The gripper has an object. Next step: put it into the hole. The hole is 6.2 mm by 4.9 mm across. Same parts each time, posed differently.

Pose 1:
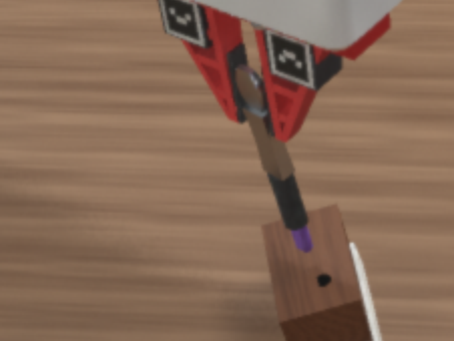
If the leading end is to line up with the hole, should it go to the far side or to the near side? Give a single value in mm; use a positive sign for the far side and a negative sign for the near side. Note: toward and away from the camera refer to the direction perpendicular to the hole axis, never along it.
-8

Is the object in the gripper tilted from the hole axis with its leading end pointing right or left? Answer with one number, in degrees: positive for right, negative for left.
-0.6

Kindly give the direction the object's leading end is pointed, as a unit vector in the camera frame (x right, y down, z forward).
[0.22, 0.58, 0.78]

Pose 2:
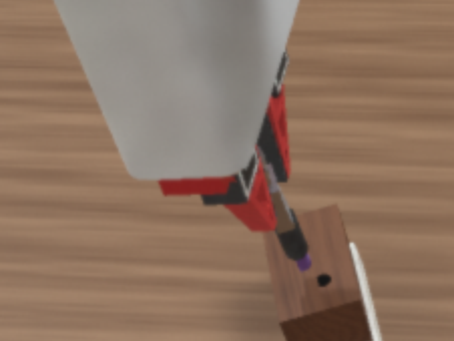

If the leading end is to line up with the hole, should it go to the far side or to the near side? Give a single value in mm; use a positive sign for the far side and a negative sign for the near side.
-3

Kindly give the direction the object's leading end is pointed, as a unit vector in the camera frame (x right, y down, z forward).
[0.16, 0.26, 0.95]

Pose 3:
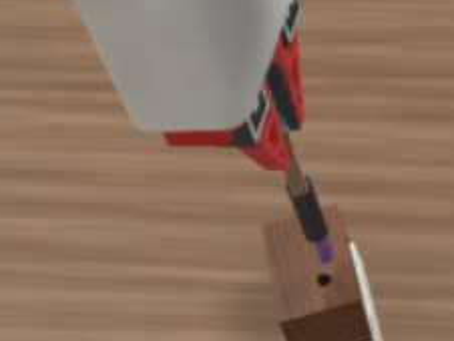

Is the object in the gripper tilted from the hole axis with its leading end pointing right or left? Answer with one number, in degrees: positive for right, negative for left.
1.5

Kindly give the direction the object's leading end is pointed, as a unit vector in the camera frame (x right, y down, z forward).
[0.24, 0.53, 0.81]

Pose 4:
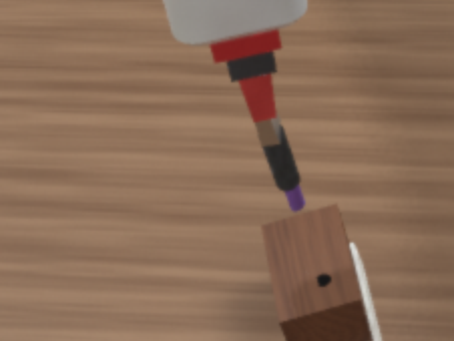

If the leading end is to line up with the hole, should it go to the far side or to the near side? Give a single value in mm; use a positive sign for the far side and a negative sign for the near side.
-6

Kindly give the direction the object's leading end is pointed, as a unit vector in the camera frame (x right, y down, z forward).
[0.20, 0.45, 0.87]

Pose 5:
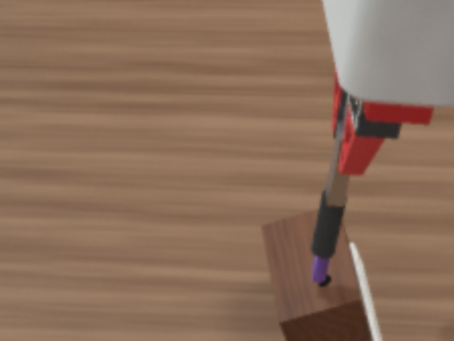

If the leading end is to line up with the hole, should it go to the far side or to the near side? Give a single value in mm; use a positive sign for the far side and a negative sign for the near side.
3

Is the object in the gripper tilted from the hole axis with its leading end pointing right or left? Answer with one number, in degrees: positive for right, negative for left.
-23.3

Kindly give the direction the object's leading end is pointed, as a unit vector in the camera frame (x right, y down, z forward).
[-0.17, 0.63, 0.76]

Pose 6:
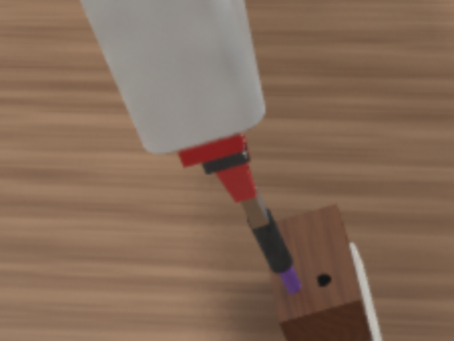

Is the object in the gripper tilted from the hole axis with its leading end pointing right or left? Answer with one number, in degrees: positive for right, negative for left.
4.0

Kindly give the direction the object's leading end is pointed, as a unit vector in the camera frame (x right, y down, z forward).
[0.29, 0.56, 0.78]

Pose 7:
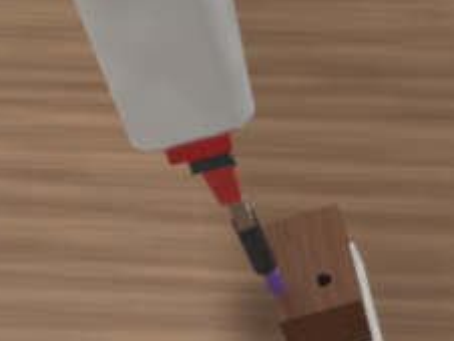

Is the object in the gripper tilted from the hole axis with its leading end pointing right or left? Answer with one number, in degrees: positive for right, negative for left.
2.7

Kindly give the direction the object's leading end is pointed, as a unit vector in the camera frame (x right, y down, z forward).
[0.27, 0.55, 0.79]

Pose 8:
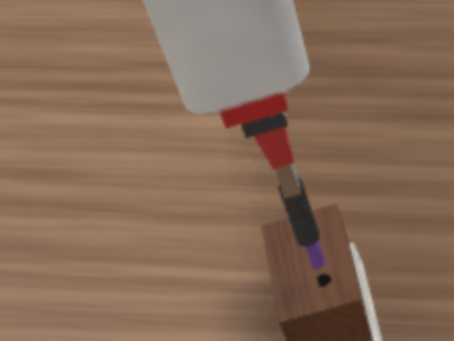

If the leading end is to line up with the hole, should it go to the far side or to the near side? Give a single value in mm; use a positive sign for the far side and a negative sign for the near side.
0

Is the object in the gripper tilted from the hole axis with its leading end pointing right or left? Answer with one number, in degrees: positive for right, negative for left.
0.0

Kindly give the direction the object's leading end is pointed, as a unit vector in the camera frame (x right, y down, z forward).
[0.23, 0.58, 0.78]
